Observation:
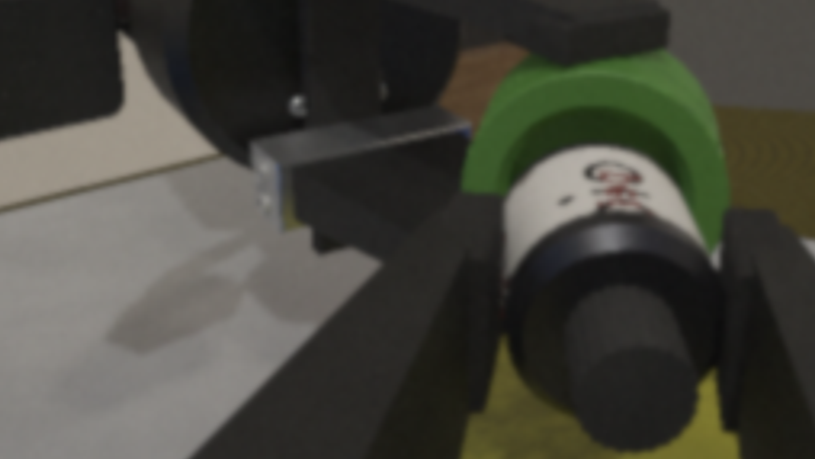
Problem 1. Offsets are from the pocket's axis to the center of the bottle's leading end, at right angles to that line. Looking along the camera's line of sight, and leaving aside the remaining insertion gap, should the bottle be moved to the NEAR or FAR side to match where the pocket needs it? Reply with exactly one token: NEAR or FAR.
FAR
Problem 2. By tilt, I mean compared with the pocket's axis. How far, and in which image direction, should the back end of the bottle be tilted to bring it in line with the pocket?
9° to the left
